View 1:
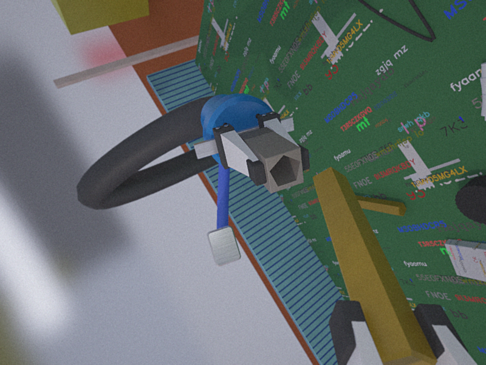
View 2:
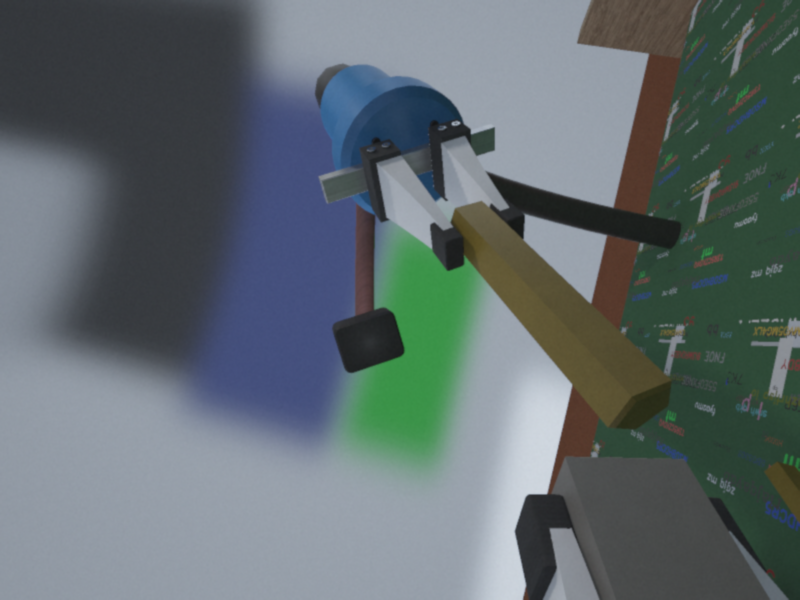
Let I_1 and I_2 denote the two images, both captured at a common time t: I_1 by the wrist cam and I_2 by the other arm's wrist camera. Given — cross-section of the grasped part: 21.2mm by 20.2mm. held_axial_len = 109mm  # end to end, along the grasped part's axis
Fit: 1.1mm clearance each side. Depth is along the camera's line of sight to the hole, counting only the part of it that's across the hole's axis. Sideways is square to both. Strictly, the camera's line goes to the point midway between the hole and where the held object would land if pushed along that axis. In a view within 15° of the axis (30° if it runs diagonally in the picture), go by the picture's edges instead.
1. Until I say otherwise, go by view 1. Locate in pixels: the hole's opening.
(285, 171)
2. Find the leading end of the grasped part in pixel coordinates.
(328, 180)
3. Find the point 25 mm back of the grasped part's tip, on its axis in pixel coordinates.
(337, 204)
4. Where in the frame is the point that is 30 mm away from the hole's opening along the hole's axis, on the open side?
(306, 189)
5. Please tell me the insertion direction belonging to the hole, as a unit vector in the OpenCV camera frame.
[-0.30, -0.40, 0.87]
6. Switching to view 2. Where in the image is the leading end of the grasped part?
(645, 410)
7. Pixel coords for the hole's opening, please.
(606, 493)
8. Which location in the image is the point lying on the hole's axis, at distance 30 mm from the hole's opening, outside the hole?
(567, 400)
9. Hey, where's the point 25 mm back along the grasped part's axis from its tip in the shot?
(587, 349)
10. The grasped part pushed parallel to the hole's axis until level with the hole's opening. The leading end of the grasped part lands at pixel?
(689, 486)
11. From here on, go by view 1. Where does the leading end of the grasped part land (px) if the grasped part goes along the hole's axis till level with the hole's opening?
(309, 167)
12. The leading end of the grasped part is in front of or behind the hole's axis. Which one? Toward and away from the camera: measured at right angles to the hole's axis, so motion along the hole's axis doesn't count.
Behind
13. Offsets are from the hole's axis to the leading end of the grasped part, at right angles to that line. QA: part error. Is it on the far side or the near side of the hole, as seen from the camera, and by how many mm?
Far side, 14.7 mm
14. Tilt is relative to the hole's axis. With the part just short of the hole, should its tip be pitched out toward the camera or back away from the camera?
Out toward the camera
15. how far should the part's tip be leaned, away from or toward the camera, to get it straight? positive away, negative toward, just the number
-9°
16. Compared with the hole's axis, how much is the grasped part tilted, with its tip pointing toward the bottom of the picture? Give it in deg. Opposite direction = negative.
-20
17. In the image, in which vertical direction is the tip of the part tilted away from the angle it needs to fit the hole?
Up
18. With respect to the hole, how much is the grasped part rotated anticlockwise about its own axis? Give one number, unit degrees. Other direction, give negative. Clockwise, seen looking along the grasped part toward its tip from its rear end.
-8
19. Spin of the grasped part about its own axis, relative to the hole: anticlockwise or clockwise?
Clockwise
